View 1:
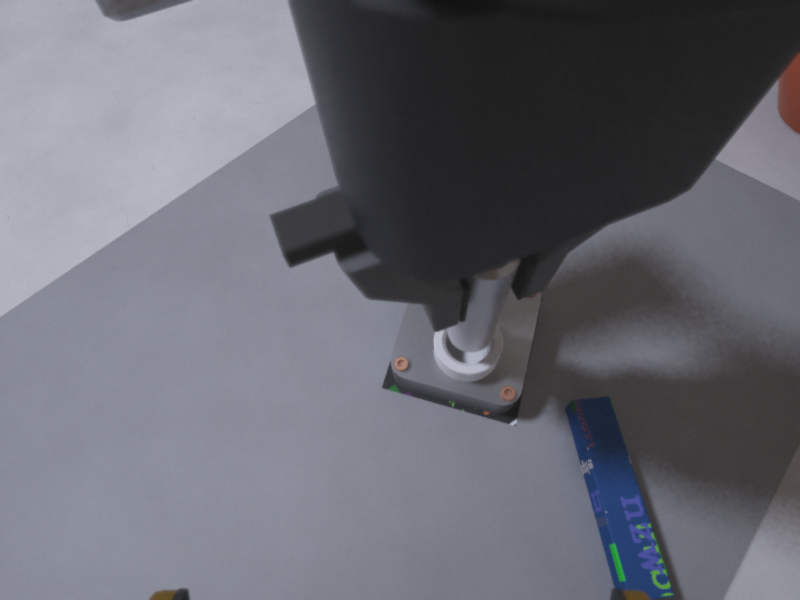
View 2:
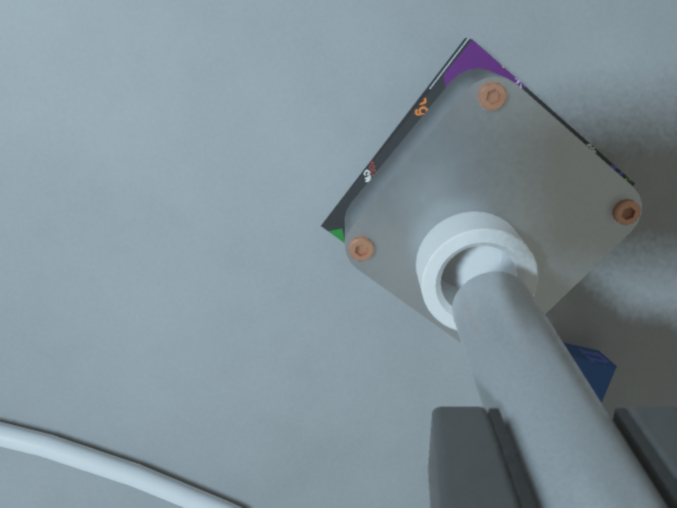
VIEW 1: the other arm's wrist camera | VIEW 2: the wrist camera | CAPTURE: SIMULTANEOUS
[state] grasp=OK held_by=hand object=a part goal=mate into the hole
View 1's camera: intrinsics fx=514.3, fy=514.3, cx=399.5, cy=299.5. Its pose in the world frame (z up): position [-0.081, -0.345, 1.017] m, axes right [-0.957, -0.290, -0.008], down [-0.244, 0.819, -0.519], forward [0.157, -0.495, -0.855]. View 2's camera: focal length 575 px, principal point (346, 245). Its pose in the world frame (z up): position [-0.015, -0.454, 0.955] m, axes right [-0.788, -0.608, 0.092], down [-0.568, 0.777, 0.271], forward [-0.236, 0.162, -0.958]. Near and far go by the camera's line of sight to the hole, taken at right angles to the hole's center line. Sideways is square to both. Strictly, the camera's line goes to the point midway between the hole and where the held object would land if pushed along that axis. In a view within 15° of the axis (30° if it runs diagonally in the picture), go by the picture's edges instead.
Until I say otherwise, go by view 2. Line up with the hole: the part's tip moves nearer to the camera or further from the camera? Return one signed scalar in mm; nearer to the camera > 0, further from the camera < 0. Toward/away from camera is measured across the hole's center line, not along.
-0.1
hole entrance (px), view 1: (468, 340)
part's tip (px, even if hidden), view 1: (470, 332)
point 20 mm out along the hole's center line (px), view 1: (472, 323)
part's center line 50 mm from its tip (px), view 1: (482, 278)
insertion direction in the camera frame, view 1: [0.05, 0.39, 0.92]
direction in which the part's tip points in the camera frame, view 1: [0.05, 0.39, 0.92]
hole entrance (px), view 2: (480, 283)
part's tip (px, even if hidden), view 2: (489, 303)
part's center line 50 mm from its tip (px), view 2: (568, 467)
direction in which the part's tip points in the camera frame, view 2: [0.00, -0.39, 0.92]
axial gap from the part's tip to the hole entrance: 10.2 mm
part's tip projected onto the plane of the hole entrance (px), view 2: (480, 283)
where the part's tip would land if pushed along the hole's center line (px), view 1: (468, 340)
